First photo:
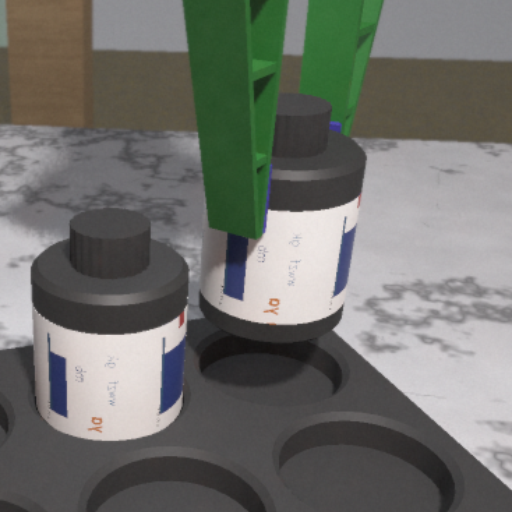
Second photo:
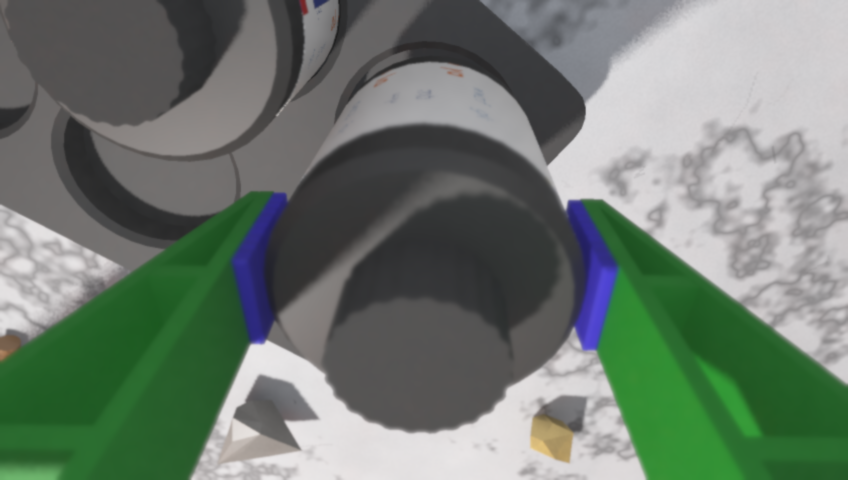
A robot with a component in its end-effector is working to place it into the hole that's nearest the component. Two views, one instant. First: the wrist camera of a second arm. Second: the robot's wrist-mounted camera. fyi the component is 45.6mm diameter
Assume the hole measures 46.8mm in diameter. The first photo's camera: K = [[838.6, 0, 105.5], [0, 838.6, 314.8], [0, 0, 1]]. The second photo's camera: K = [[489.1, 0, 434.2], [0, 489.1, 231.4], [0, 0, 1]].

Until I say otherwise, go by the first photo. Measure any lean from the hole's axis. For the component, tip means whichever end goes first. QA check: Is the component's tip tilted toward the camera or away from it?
The tip is tilted 2° away from the camera.
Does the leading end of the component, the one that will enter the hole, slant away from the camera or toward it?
away
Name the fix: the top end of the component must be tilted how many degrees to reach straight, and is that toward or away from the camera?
2 degrees away from the camera
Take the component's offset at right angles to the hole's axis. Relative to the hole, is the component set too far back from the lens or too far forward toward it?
Too far back from the lens, 2.8 mm.
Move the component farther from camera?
No
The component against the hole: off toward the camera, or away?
away
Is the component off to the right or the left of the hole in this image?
The left
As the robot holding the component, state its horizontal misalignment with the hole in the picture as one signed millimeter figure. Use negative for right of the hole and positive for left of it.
+2.3 mm
